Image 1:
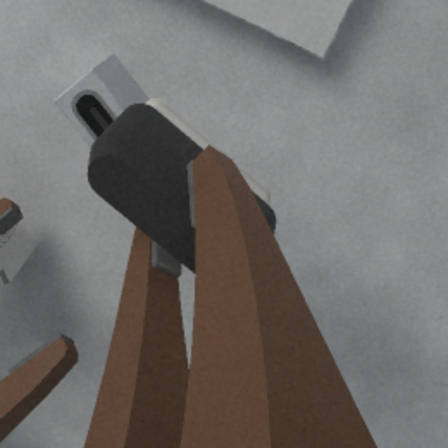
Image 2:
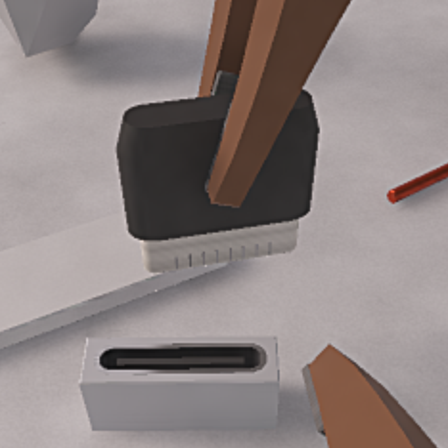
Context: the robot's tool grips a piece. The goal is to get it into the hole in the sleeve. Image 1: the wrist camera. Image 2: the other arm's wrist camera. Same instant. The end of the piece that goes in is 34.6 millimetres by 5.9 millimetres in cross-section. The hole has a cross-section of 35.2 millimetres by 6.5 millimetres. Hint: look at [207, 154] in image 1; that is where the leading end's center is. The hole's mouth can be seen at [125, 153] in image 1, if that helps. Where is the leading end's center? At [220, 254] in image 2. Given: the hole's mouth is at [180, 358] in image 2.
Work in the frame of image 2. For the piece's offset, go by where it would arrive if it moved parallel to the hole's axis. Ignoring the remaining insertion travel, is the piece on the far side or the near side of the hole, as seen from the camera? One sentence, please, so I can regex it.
It is on the far side.
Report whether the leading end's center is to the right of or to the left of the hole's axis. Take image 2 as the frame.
right
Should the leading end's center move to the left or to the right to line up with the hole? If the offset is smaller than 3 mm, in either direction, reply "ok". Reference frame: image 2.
left
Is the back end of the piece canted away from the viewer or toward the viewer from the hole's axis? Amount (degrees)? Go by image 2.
0.3° toward
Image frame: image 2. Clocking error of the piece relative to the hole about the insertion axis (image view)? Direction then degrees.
CCW 12.9 deg
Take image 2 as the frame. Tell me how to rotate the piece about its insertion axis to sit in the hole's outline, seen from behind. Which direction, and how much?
Clockwise, 12.9 degrees
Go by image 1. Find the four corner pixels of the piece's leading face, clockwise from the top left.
[155, 93], [275, 195], [257, 212], [139, 112]
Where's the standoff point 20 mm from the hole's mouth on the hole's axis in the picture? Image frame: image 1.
[98, 187]
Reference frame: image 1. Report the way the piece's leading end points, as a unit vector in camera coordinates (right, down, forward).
[0.22, -0.37, 0.90]
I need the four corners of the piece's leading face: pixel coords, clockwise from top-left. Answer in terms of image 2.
[142, 258], [290, 235], [298, 251], [146, 275]
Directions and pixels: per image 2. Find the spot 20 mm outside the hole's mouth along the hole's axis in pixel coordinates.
[173, 288]
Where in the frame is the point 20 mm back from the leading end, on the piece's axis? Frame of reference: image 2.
[219, 174]
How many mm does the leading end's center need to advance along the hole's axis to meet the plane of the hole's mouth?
10.8 mm
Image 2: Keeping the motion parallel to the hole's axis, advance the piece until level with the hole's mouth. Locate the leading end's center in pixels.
[221, 291]
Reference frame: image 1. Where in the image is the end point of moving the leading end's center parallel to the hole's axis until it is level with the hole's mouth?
[215, 137]
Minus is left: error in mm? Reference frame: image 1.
22.2 mm
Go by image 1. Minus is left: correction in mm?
-22.2 mm
